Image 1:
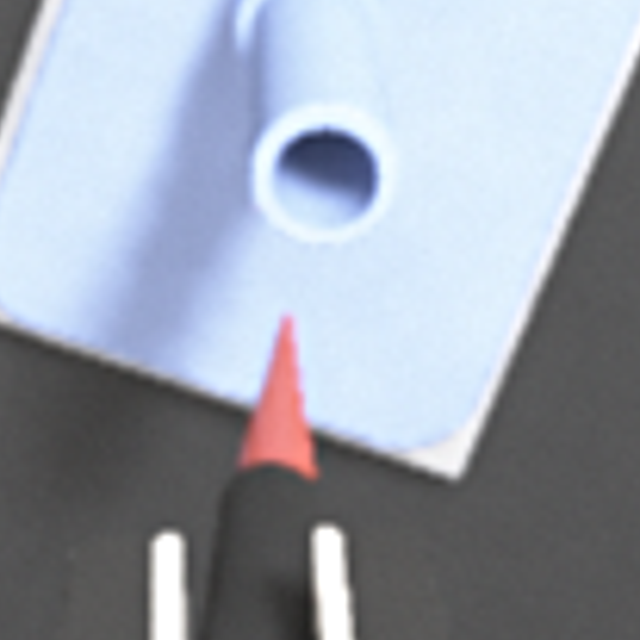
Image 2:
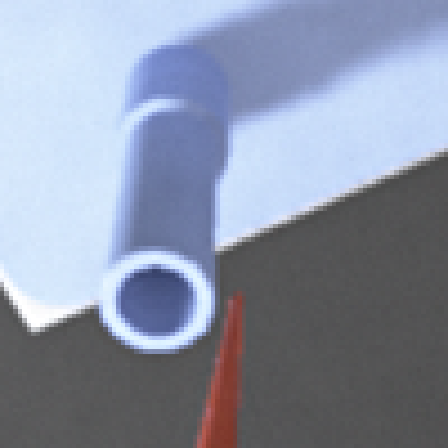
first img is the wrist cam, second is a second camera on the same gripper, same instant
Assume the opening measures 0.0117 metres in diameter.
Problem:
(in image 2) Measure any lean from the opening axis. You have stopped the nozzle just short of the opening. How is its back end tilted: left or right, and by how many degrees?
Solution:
Left, 4°
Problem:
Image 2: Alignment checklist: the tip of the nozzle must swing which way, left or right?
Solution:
left
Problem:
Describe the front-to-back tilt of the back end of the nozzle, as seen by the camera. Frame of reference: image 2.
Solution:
Leaning away from the camera
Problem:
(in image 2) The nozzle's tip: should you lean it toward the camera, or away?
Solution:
away
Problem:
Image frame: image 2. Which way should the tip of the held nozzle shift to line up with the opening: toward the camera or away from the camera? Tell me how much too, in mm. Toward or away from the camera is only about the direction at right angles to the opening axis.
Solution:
Away, 6.4 mm
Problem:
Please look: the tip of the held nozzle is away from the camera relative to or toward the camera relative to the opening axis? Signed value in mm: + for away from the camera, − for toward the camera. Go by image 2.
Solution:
-6.4
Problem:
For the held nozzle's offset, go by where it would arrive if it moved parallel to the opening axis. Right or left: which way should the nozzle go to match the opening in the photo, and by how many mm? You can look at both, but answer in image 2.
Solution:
Left, 11.0 mm
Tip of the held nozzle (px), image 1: (287, 320)
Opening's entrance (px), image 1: (325, 178)
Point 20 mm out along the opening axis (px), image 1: (332, 251)
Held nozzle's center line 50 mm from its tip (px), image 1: (273, 495)
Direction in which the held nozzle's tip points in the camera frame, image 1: [0.07, -0.06, 1.00]
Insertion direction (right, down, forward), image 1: [0.03, -0.22, 0.98]
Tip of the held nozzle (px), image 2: (237, 297)
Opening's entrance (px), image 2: (156, 302)
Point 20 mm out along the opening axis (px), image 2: (149, 377)
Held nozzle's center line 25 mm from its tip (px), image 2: (220, 423)
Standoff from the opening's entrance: 9.2 mm
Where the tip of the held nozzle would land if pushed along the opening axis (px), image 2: (237, 265)
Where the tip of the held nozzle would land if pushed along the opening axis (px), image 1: (286, 283)
